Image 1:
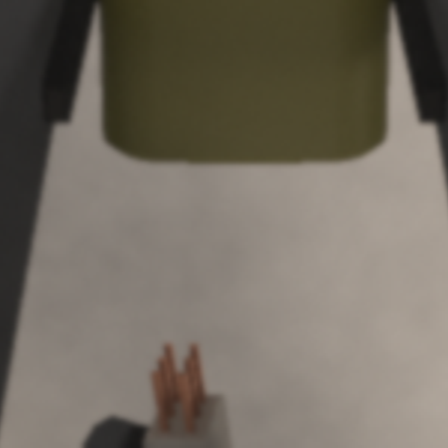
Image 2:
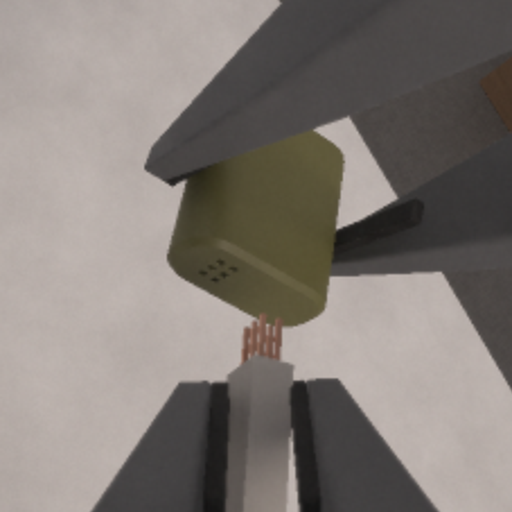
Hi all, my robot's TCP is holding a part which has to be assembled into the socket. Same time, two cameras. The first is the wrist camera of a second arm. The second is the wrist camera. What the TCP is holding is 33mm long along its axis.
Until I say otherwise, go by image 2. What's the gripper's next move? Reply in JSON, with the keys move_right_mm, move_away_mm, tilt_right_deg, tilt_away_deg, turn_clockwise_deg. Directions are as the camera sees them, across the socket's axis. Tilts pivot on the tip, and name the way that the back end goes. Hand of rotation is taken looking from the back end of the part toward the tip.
{"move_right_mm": -8.3, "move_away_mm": 14.6, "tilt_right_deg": -6, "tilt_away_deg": -3, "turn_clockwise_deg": 10}

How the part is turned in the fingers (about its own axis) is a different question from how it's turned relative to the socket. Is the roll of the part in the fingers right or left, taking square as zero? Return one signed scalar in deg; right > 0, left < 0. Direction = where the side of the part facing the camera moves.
28

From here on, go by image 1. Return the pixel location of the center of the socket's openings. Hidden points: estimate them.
x=184, y=139

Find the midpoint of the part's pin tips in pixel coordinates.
x=174, y=359

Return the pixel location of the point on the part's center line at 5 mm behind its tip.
x=181, y=399

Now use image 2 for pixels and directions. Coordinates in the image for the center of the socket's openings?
x=217, y=271

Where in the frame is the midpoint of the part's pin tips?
x=262, y=323

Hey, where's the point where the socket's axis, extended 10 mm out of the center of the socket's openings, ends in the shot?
x=206, y=323

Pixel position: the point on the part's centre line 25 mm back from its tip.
x=251, y=491

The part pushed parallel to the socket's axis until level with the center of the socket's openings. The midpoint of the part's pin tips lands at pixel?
x=279, y=231

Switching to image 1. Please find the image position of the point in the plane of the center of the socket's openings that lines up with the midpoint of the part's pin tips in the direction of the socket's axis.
x=171, y=212

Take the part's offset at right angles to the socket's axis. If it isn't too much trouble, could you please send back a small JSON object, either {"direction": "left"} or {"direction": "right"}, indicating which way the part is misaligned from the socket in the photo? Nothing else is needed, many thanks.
{"direction": "left"}

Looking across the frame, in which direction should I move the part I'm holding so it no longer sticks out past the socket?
To the right.
